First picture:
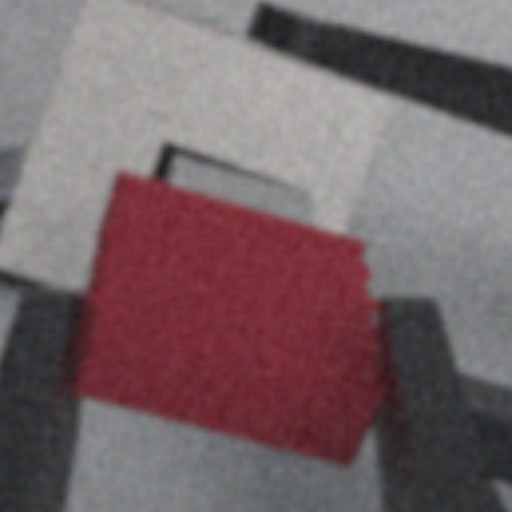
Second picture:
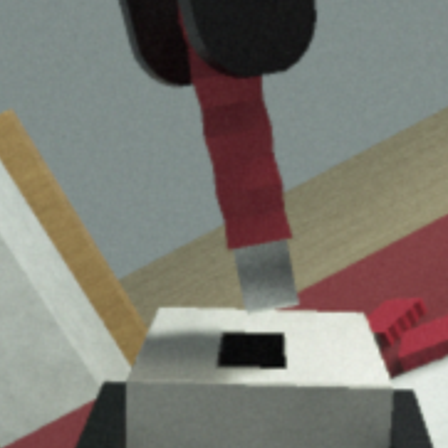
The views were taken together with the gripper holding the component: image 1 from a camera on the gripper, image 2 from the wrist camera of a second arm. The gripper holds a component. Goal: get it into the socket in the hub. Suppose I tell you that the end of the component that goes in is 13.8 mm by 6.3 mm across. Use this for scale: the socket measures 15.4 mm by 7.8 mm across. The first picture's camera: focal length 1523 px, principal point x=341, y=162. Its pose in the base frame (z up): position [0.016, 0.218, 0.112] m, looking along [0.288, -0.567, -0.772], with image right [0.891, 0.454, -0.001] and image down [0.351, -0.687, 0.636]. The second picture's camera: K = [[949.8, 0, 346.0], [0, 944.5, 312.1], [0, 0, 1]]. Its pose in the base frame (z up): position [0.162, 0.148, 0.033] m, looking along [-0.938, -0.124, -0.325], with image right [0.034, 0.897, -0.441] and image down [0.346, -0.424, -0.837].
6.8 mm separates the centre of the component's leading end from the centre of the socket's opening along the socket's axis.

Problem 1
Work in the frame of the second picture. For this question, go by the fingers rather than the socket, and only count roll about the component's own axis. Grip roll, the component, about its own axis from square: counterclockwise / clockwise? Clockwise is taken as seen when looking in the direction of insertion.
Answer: Clockwise

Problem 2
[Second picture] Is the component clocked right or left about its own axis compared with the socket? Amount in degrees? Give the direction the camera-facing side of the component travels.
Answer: Right, 3.1°
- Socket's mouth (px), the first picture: x=223, y=204
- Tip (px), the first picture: x=234, y=200
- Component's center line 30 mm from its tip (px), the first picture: x=229, y=353
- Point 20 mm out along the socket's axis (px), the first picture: x=235, y=250
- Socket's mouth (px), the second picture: x=252, y=348
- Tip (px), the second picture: x=269, y=296
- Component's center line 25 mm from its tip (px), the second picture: x=229, y=94
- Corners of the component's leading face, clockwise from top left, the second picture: x=244, y=289, x=289, y=281, x=297, y=304, x=247, y=314
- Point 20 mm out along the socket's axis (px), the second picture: x=257, y=190
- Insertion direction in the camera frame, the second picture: [-0.05, 0.97, 0.25]
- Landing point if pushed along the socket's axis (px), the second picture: x=267, y=349
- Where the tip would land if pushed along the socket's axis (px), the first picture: x=230, y=187

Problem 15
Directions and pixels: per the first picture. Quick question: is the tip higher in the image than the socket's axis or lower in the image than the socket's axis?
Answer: Higher

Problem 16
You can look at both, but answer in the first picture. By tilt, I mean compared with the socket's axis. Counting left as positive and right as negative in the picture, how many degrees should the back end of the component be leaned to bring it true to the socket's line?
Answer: -4.2°

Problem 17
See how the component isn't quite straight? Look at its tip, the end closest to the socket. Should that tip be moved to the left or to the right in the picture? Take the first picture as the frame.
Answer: Left

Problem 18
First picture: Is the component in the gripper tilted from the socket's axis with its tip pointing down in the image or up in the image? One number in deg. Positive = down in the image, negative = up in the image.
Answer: -12.0

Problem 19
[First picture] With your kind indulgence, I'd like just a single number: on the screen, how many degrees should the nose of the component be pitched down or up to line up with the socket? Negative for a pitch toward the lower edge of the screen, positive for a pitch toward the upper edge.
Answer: -12.0°
